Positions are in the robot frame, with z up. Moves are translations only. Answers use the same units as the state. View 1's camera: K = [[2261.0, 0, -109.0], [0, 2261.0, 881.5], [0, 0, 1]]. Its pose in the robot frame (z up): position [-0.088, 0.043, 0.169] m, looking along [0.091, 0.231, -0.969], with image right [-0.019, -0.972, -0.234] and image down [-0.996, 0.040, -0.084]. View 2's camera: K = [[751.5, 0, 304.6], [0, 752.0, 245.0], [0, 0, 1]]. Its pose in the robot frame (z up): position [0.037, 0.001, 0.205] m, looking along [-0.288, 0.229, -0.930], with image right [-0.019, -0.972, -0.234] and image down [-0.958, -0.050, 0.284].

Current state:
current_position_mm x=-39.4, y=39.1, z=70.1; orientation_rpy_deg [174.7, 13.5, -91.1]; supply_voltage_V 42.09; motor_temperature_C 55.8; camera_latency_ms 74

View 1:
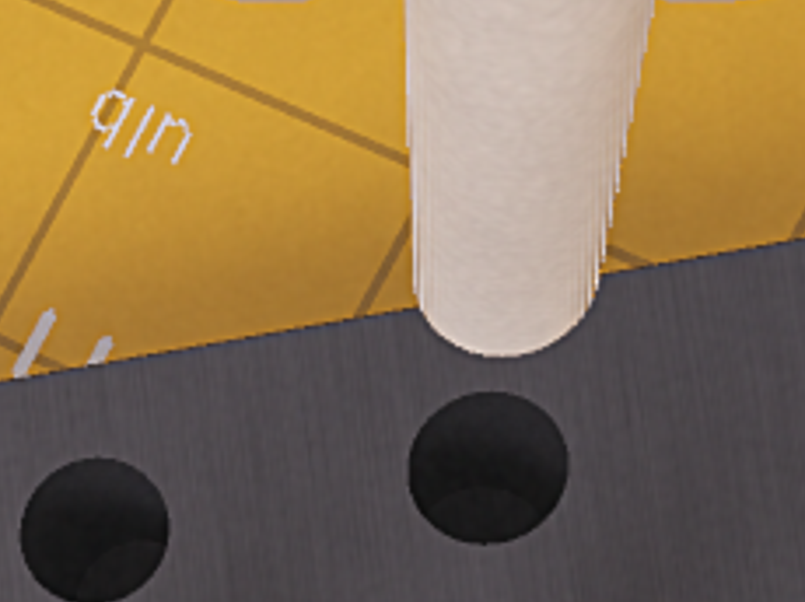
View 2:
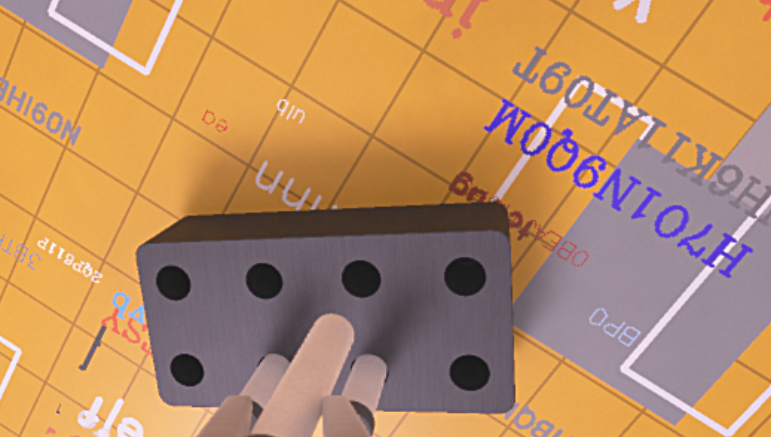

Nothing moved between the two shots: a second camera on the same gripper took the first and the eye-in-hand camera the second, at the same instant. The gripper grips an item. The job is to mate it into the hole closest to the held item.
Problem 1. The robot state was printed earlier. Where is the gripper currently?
x=-39.4, y=39.1, z=70.1

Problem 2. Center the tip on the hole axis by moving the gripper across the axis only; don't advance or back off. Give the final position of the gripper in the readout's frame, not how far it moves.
x=-39.9, y=39.3, z=70.1

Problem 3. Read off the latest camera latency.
74 ms

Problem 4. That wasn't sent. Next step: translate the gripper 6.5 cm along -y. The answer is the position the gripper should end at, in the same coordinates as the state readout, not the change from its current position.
x=-39.4, y=-25.9, z=70.1
